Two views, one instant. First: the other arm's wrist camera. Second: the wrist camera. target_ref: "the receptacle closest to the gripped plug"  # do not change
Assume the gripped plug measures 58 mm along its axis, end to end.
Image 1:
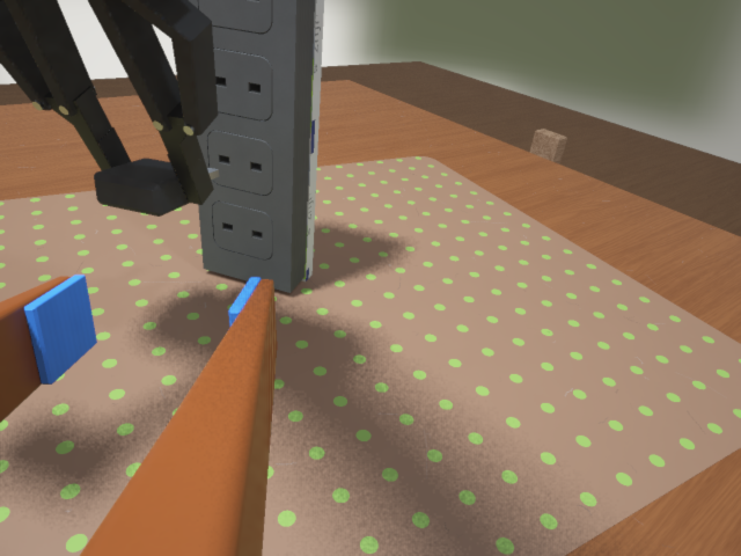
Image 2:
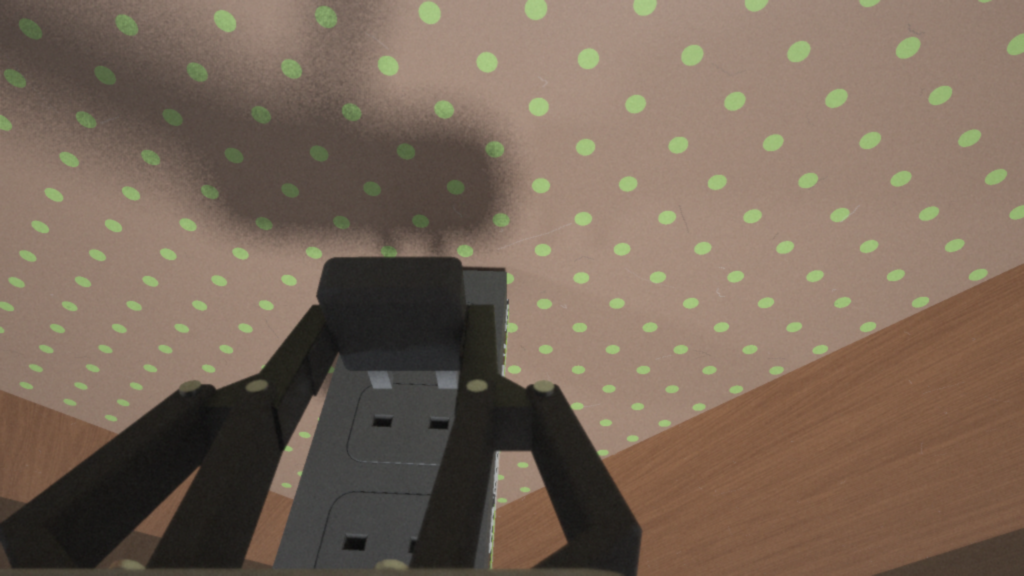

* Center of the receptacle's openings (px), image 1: [239, 163]
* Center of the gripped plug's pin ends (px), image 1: [197, 168]
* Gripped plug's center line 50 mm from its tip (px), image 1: [136, 191]
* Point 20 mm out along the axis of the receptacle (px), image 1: [222, 174]
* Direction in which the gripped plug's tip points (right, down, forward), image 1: [0.31, -0.39, 0.87]
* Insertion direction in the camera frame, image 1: [0.32, -0.48, 0.82]
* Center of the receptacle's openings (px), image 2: [410, 421]
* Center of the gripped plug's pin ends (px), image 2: [416, 384]
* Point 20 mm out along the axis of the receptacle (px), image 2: [404, 391]
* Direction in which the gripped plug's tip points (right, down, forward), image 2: [0.00, 0.63, 0.78]
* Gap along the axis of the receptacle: 33.8 mm
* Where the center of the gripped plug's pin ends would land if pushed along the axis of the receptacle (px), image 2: [426, 436]
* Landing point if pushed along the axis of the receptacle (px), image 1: [229, 151]
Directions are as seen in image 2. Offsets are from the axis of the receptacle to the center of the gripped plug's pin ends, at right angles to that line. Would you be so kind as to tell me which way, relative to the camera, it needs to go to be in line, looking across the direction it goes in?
Away from the camera
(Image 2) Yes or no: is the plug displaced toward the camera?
Yes
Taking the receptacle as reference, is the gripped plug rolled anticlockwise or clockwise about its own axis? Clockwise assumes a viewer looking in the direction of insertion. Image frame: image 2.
Anticlockwise
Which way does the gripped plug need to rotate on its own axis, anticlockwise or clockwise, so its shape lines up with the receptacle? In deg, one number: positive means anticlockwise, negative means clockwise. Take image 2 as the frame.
-3
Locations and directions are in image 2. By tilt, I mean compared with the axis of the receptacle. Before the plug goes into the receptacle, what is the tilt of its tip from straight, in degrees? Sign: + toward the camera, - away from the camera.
-6°
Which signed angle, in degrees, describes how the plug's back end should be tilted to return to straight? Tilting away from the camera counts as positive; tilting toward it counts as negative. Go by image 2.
+6°
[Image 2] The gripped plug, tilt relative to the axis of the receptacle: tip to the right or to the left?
Right
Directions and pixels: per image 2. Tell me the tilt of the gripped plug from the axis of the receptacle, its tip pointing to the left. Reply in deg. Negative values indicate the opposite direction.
-2
